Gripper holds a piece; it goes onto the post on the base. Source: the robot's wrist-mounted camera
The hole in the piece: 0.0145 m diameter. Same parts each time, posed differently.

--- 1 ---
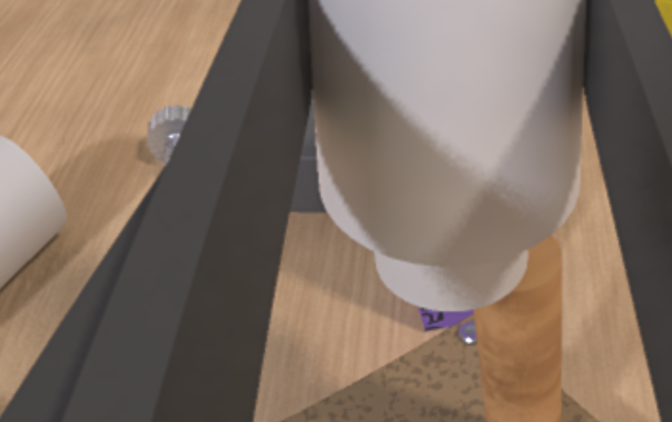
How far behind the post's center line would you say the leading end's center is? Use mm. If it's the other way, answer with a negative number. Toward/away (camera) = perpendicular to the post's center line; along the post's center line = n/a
-0.2
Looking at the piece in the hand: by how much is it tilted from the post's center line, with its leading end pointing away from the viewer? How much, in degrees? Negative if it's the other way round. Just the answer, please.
-3
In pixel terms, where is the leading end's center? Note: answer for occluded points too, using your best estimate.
[451, 257]

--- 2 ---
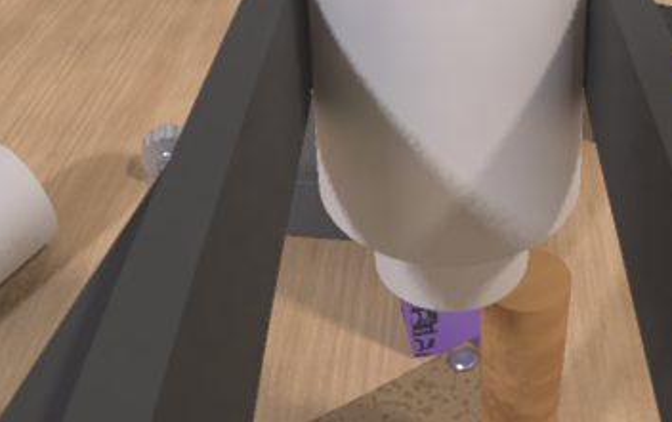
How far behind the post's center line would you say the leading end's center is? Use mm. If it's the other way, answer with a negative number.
-1.4
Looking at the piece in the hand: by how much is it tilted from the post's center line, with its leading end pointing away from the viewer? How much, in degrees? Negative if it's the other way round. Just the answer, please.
0
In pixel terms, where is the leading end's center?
[451, 257]

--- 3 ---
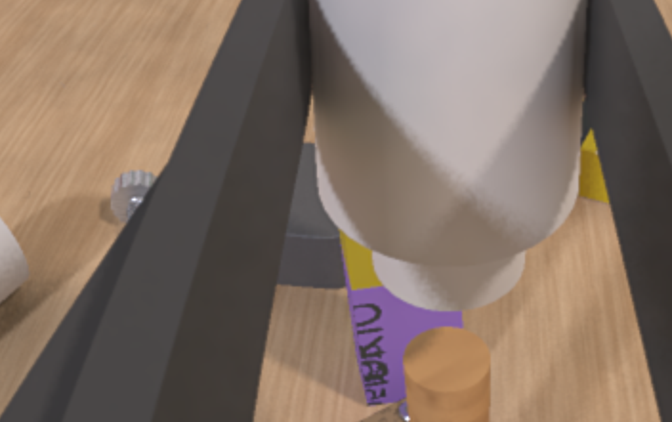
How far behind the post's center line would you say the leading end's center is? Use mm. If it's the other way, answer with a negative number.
3.2
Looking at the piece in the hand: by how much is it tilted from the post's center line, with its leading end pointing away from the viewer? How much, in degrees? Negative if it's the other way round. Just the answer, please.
0
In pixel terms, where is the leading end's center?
[448, 257]

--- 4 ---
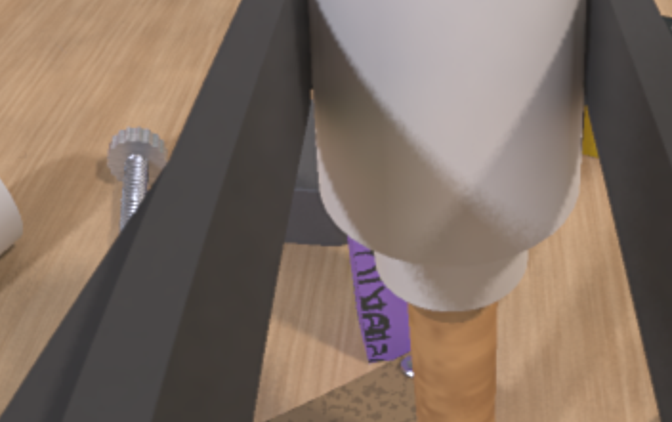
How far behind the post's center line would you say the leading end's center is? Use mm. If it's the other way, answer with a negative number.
0.0
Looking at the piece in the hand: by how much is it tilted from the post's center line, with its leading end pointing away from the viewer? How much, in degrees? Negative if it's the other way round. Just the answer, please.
0
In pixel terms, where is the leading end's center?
[451, 257]

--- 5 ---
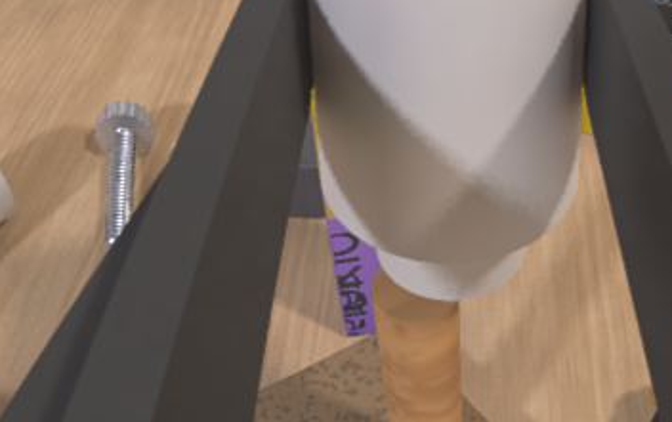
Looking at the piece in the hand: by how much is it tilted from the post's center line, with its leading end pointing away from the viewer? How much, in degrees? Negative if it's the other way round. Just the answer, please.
0
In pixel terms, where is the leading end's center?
[451, 244]

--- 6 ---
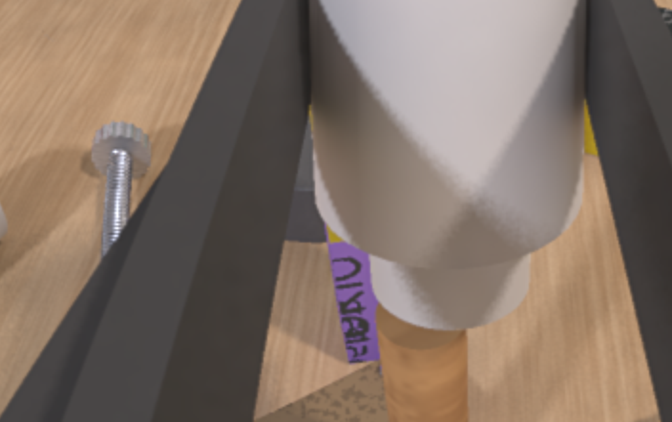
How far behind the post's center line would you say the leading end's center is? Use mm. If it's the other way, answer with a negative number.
-2.0
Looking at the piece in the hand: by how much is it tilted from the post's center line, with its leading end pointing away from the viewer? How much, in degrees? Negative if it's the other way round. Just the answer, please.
-10
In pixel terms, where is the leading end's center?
[450, 279]

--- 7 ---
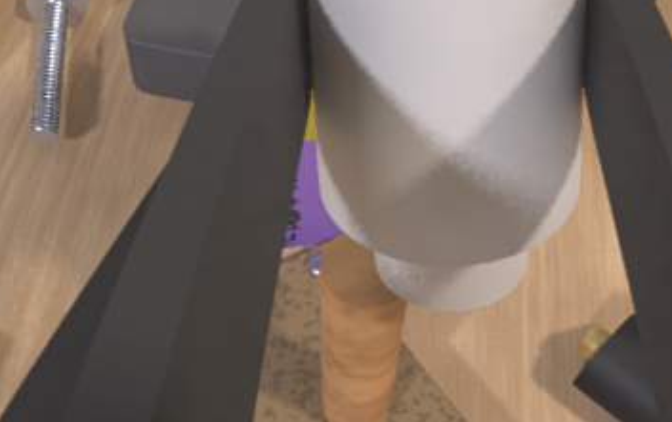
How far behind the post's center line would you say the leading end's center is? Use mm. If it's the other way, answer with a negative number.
1.9
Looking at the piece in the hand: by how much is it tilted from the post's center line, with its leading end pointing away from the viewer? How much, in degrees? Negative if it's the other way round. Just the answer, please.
-15
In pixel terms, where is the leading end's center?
[451, 257]

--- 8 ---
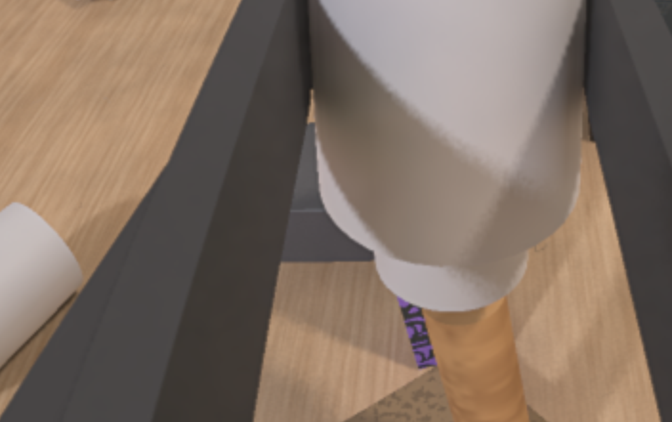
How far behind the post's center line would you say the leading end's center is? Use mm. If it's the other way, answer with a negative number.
-5.0
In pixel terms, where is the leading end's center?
[451, 257]
